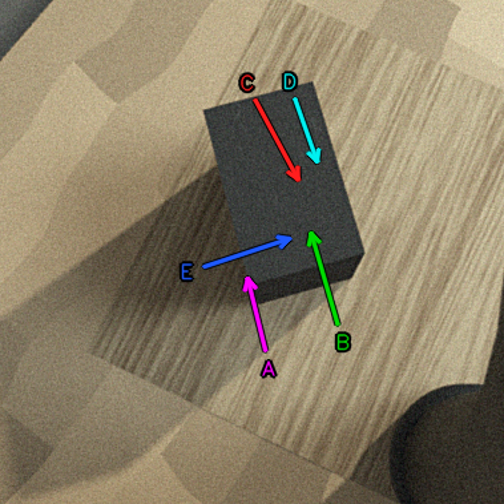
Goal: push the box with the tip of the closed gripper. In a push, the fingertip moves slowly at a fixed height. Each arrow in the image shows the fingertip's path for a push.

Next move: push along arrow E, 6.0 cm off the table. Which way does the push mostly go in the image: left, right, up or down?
right

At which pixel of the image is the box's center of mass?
[283, 201]

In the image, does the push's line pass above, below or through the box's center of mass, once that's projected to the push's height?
Below it

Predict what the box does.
It slides, and turns counterclockwise by about 30° (seen from above).
